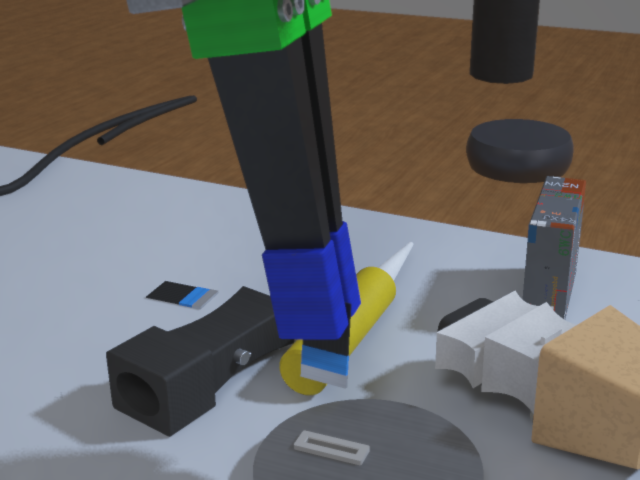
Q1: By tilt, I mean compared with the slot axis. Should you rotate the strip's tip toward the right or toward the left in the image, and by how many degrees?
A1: Toward the right, 3°
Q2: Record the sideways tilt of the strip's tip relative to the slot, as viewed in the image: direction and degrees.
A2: Left, 3°
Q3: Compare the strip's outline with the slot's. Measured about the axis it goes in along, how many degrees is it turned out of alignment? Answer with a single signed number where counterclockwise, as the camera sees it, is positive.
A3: -8 degrees
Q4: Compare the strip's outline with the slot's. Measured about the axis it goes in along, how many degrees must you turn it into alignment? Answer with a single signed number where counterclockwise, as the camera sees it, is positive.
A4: +8 degrees
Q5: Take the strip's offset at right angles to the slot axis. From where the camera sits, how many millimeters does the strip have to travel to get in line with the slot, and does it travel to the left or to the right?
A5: 2.1 mm, to the right
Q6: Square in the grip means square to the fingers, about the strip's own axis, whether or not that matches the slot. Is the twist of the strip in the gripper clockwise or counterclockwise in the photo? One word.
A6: clockwise
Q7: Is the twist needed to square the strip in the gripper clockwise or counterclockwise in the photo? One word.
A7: counterclockwise
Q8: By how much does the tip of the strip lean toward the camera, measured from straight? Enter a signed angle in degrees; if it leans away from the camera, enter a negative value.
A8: 9°
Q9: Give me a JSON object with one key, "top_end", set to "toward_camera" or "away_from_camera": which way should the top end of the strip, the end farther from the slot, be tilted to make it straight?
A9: {"top_end": "toward_camera"}
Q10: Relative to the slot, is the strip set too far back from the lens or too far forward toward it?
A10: Too far back from the lens, 0.8 mm.
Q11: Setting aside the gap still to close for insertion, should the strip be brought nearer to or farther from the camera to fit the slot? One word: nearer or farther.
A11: nearer
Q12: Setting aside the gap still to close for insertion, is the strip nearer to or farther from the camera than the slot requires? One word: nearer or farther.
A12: farther
